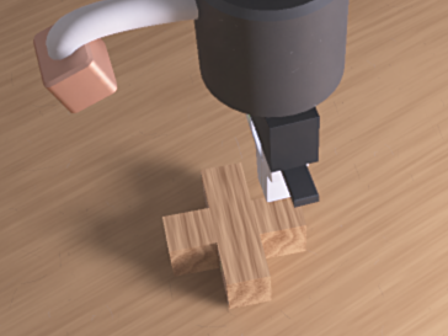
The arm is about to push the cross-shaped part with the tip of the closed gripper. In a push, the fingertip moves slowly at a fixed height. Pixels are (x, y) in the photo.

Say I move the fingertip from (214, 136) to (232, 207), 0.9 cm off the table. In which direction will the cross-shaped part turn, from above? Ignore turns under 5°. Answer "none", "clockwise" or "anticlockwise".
none
